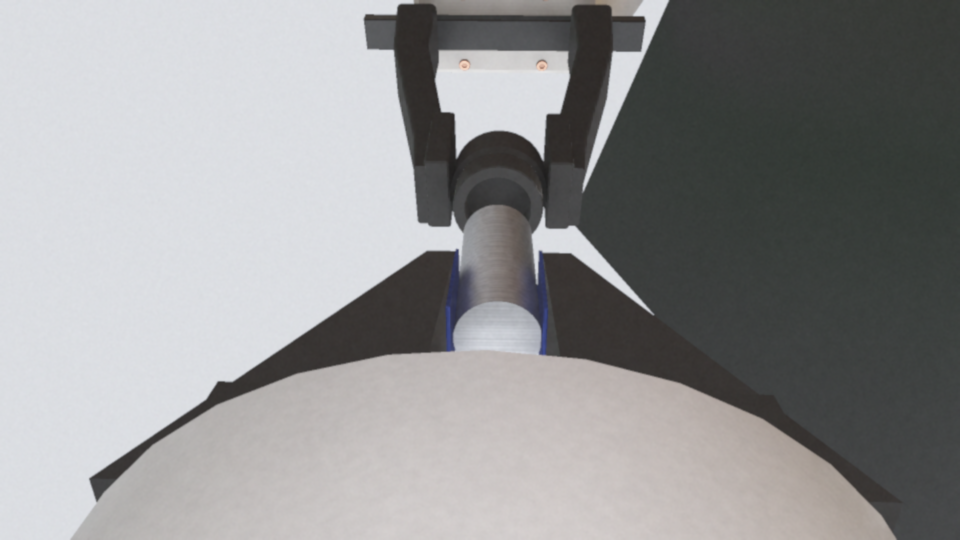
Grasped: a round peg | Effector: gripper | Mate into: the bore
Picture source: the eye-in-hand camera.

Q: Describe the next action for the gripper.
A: Shift the round peg 0.0033 m further from the camera. Then push it straight in.
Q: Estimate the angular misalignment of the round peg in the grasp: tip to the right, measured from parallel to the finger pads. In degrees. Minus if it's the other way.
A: -1
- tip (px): [497, 236]
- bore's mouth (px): [497, 209]
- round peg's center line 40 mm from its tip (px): [497, 323]
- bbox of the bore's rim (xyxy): [464, 177, 531, 239]
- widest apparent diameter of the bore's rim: 67 px
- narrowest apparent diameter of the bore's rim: 61 px
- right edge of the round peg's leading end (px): [531, 237]
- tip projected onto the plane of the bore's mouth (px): [498, 198]
